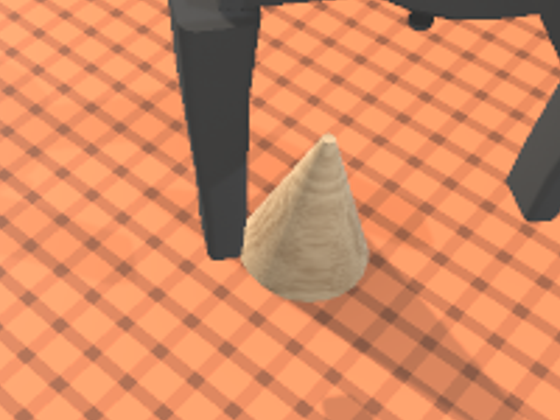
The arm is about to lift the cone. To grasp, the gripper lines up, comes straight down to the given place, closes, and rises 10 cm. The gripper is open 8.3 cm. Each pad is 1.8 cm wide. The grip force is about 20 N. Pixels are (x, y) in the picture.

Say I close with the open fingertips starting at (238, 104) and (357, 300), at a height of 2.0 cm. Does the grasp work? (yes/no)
yes
